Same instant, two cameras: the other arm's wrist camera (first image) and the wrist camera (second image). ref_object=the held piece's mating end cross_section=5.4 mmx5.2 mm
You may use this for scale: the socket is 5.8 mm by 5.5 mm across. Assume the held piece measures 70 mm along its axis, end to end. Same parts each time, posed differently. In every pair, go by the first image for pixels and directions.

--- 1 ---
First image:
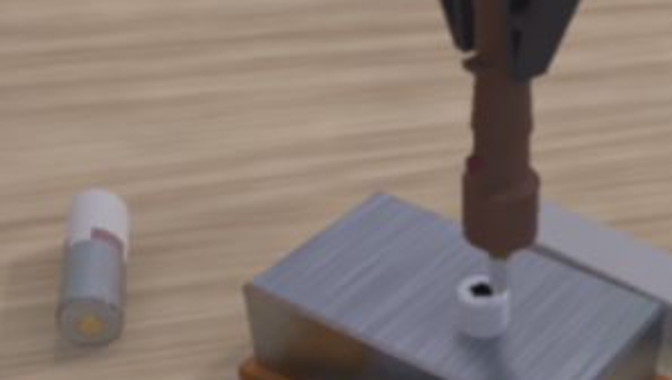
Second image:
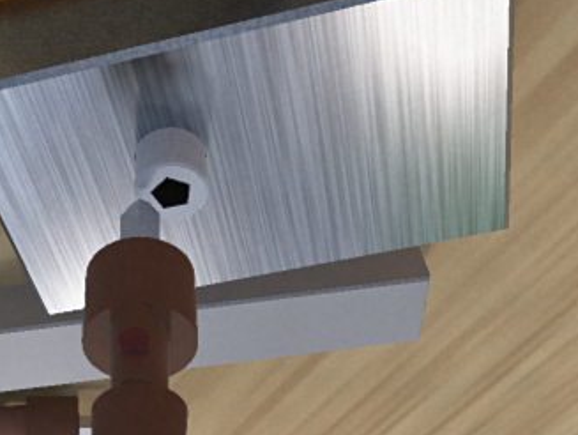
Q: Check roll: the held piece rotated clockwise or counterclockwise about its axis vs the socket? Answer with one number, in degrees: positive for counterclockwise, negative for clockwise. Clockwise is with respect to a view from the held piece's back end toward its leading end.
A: -10
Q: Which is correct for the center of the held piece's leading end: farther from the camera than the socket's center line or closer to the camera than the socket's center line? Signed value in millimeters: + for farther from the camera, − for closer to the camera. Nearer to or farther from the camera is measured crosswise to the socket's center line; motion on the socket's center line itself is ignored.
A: -2.8

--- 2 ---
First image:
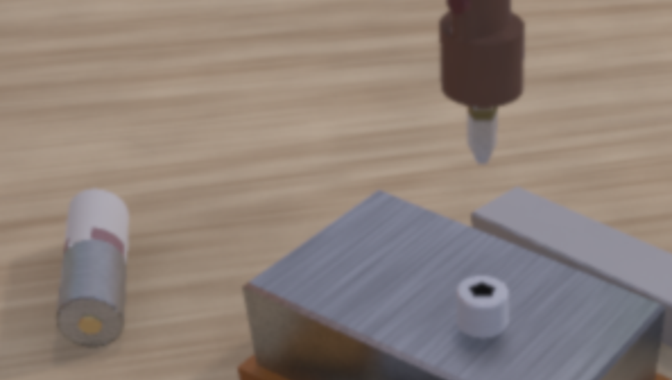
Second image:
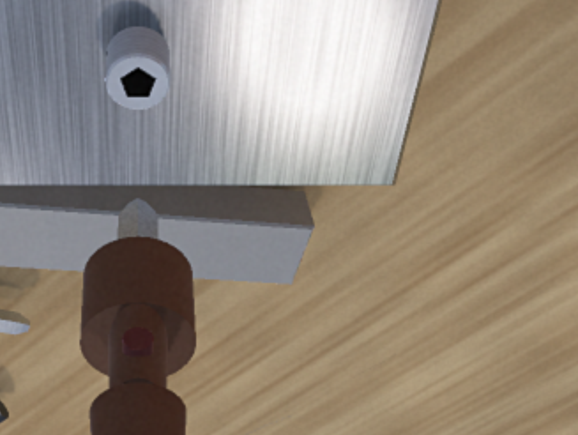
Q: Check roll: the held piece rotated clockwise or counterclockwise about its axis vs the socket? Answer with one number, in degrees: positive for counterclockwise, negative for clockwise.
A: 0
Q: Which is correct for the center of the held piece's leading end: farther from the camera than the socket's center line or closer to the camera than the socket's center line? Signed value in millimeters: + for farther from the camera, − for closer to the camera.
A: 0.0
